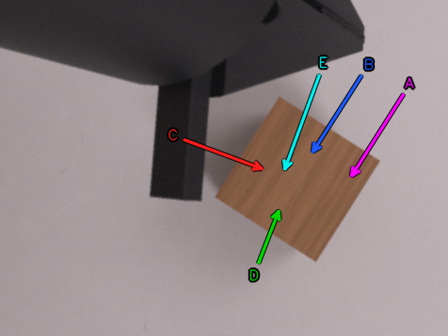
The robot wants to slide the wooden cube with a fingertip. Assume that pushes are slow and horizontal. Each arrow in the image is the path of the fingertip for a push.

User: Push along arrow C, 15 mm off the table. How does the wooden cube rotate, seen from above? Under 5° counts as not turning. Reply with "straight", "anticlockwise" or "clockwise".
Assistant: straight

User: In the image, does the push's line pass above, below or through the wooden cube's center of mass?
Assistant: Through it

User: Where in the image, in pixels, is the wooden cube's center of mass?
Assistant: [292, 179]

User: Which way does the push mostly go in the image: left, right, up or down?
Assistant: right
